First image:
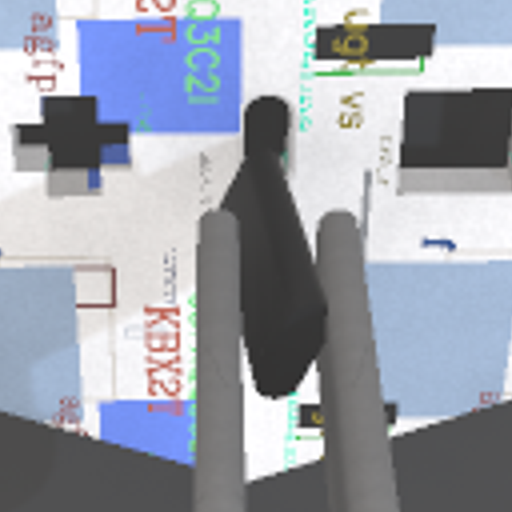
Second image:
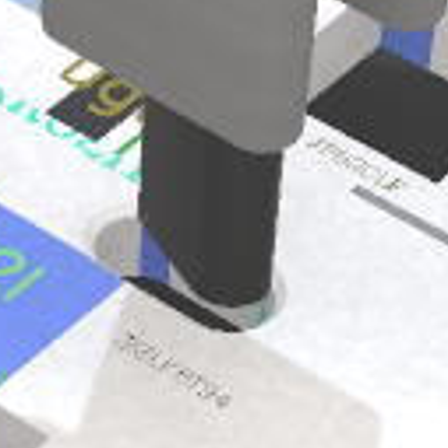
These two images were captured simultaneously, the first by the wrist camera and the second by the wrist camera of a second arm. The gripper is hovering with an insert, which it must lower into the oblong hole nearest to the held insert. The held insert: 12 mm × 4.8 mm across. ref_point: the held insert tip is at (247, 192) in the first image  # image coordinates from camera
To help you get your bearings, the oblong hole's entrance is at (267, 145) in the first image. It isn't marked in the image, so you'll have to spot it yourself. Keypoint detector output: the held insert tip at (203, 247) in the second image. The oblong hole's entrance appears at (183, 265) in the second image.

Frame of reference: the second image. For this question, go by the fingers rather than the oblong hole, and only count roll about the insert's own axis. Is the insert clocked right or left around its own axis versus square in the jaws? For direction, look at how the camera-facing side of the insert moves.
Left

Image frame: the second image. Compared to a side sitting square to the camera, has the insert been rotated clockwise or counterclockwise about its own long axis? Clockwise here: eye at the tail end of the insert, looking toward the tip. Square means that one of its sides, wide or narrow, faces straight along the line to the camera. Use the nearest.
Counterclockwise

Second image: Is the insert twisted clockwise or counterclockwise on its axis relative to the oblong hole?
Clockwise

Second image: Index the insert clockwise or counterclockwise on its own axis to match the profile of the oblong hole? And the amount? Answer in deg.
Counterclockwise, 26 deg

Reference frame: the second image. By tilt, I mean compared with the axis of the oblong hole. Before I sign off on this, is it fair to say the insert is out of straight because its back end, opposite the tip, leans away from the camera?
Yes

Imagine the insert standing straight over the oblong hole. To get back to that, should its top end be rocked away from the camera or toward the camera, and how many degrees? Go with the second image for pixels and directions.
Toward the camera, 7 degrees.

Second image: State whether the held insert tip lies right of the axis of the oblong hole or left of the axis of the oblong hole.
Right

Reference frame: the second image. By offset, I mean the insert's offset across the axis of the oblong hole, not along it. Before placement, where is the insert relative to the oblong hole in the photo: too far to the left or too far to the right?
It's too far to the right.

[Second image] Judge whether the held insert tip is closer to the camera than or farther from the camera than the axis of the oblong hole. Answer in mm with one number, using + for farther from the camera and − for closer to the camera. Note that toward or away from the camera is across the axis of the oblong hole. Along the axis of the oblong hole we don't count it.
-4.0

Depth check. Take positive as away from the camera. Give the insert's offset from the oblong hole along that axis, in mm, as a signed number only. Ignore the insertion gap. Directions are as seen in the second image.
-4.0

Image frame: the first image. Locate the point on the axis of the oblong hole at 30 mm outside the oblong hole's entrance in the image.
(283, 296)

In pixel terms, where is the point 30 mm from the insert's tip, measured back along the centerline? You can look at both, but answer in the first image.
(289, 337)

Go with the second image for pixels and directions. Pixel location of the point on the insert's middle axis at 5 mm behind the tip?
(208, 179)

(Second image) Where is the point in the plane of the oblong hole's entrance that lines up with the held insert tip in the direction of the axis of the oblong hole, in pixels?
(199, 311)

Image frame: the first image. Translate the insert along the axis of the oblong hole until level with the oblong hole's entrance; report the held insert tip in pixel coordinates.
(245, 168)

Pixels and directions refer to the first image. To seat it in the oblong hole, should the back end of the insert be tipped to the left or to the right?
left

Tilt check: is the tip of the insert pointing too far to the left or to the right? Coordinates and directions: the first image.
left
